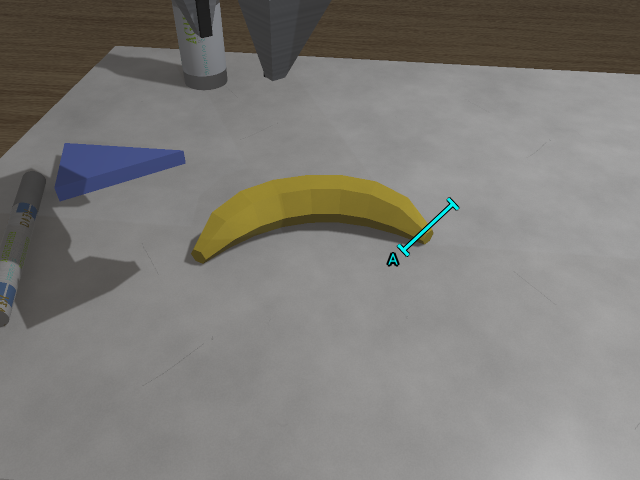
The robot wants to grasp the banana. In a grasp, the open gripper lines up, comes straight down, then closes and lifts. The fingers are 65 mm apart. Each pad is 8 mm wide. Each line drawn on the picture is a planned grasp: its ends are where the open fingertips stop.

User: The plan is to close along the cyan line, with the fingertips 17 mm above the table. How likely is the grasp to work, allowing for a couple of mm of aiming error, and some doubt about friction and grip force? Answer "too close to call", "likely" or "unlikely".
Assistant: unlikely
